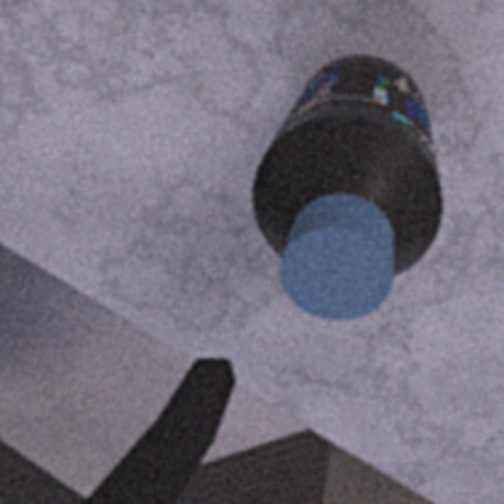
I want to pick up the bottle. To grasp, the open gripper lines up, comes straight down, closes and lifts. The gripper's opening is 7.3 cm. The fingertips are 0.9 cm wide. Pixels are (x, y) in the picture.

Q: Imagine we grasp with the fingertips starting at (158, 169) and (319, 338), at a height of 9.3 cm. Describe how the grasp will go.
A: The fingers miss it, and close on air.
